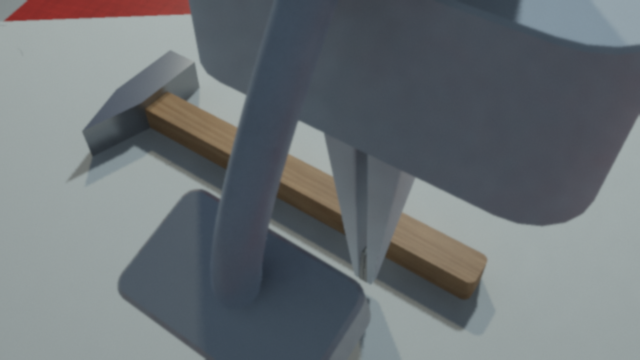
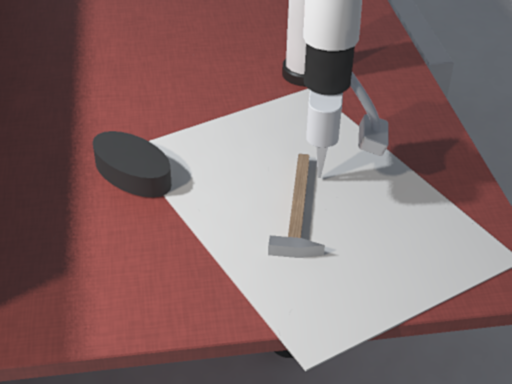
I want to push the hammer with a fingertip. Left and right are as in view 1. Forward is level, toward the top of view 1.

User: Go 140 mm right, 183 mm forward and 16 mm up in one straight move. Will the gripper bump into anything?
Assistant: Yes.
